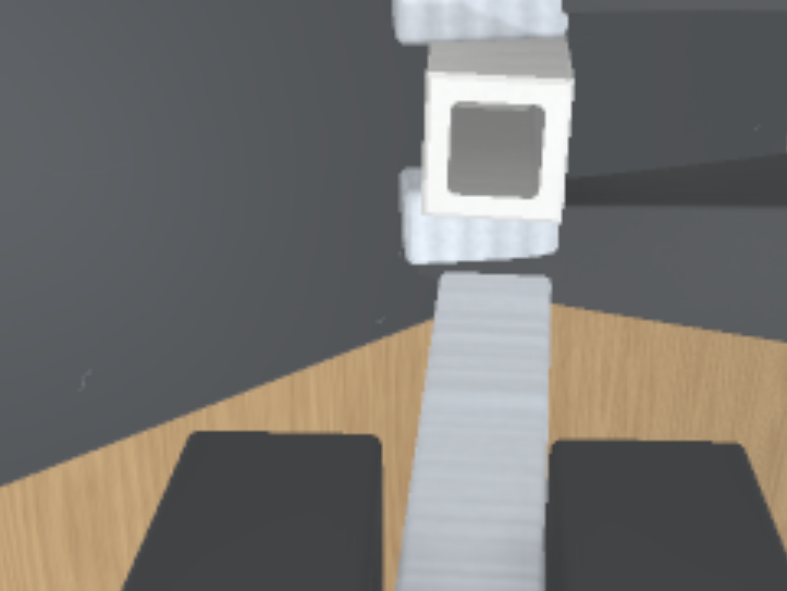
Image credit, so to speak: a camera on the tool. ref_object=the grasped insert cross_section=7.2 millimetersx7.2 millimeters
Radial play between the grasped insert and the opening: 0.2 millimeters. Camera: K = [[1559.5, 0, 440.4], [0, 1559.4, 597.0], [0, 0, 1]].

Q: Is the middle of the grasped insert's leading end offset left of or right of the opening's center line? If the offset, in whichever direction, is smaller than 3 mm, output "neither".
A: neither

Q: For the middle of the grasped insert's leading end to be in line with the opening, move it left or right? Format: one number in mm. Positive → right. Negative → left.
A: 0.3

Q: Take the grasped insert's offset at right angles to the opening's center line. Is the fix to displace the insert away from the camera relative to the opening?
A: No

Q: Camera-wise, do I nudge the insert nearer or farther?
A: nearer

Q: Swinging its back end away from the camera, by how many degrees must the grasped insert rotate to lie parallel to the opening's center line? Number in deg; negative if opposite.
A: -6

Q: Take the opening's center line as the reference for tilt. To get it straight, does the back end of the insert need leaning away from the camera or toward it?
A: Toward the camera

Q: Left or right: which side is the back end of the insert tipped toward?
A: Left

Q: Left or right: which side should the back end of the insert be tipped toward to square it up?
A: Right

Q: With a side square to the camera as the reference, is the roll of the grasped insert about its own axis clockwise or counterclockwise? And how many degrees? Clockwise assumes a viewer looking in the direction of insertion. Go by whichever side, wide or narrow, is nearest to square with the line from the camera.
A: Counterclockwise, 2 deg
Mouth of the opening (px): (495, 150)
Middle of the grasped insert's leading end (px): (493, 324)
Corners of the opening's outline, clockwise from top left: (451, 100), (546, 105), (538, 199), (446, 194)
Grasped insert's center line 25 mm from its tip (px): (475, 548)
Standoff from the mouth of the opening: 29.2 mm
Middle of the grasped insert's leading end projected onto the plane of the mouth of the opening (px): (492, 184)
